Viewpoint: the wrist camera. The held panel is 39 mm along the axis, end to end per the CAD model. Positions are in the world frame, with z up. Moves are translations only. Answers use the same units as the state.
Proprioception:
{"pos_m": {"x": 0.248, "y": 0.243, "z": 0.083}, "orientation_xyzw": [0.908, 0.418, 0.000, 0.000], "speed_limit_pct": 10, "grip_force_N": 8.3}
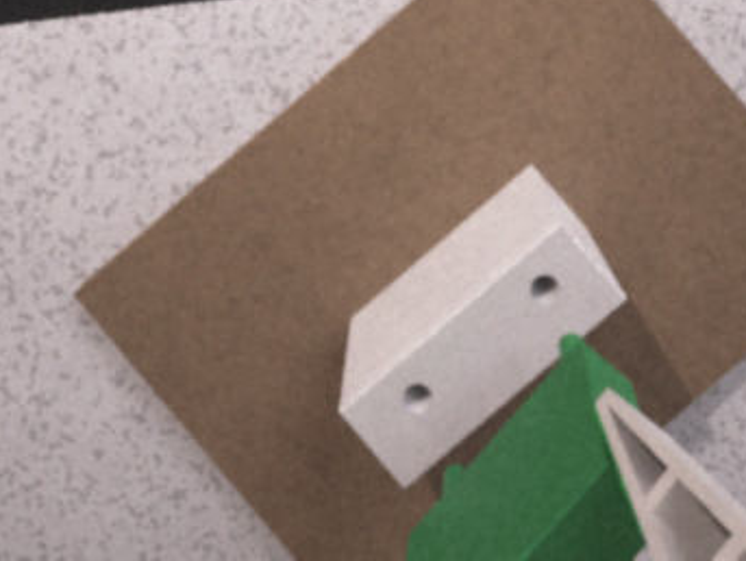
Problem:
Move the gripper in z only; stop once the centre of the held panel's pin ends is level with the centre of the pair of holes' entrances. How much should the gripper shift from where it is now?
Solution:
{"x": 0.000, "y": 0.000, "z": -0.011}

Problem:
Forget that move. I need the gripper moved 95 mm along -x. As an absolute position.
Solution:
{"x": 0.153, "y": 0.243, "z": 0.083}
